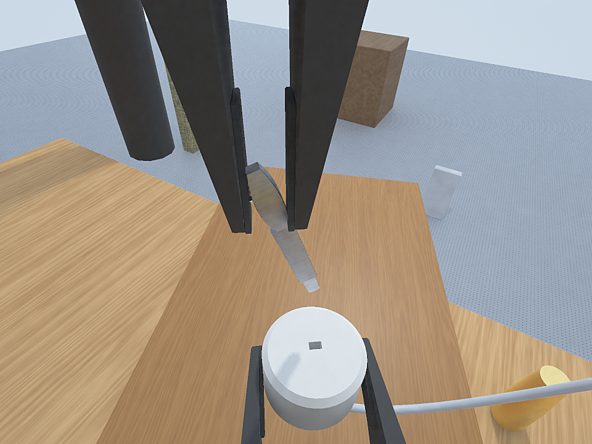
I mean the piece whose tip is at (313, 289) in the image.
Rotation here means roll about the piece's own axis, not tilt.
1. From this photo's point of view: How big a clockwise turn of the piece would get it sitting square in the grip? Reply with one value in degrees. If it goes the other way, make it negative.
13.5

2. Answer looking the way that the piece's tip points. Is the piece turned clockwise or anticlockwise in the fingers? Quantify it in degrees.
Anticlockwise, 13.5°

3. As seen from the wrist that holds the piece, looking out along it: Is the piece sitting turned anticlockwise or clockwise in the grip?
Anticlockwise
